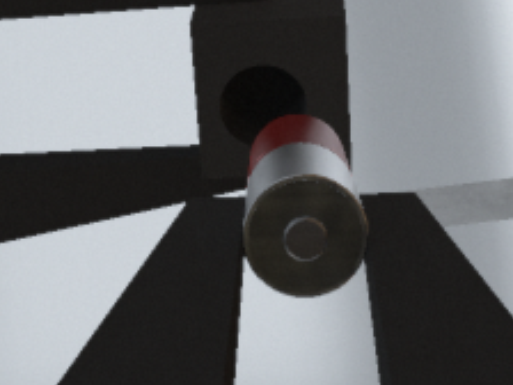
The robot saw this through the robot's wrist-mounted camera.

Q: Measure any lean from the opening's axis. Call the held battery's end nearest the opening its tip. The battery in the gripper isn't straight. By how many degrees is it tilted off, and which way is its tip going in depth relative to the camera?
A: 12°, tip away from the camera

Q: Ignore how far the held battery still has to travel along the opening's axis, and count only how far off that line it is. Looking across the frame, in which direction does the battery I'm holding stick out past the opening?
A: To the right.

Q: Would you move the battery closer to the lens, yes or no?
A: No

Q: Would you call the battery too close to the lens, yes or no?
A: Yes

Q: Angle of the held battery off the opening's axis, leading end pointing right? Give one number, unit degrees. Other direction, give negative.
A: -1

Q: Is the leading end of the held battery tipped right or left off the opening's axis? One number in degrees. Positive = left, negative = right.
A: 1
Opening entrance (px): (263, 107)
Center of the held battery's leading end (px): (297, 160)
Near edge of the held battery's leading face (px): (299, 113)
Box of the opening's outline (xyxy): [219, 65, 307, 147]
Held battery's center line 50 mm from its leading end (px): (305, 237)
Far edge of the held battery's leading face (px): (295, 207)
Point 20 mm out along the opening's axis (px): (260, 149)
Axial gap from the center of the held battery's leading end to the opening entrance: 0.031 m
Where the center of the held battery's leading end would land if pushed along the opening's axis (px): (297, 93)
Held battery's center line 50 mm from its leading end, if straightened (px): (296, 325)
